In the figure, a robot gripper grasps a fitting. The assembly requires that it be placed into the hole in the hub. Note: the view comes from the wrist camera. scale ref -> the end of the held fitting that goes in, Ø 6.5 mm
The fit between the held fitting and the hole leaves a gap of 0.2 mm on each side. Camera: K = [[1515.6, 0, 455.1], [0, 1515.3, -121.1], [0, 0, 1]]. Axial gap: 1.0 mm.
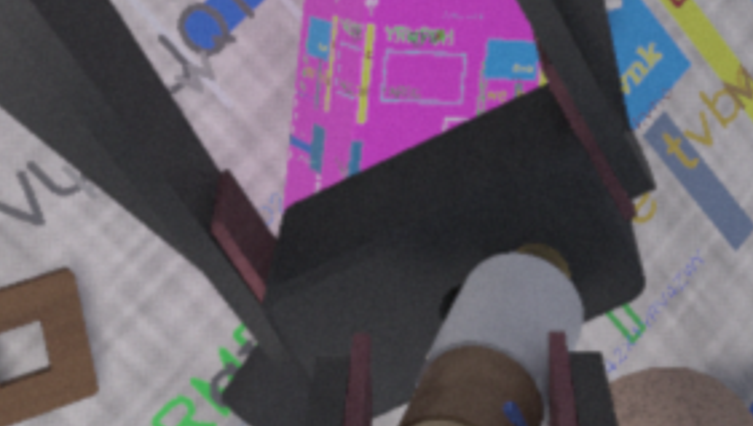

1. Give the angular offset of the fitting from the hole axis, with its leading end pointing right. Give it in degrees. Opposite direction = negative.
15
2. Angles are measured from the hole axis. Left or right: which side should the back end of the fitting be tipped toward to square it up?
Right
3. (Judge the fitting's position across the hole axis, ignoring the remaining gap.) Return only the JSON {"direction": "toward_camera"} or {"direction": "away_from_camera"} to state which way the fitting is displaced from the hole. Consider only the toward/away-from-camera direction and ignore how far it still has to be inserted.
{"direction": "toward_camera"}
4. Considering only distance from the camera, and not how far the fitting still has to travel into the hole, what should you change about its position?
Move it farther from the camera
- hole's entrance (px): (472,311)
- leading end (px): (539,270)
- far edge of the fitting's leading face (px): (541,297)
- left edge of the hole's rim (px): (440,313)
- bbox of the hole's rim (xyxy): [440, 283, 504, 340]
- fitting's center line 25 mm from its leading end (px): (480,404)
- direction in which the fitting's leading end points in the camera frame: [0.26, -0.25, 0.93]
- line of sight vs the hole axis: 31°
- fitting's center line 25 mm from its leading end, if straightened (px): (555,411)
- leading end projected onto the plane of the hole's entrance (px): (539,265)
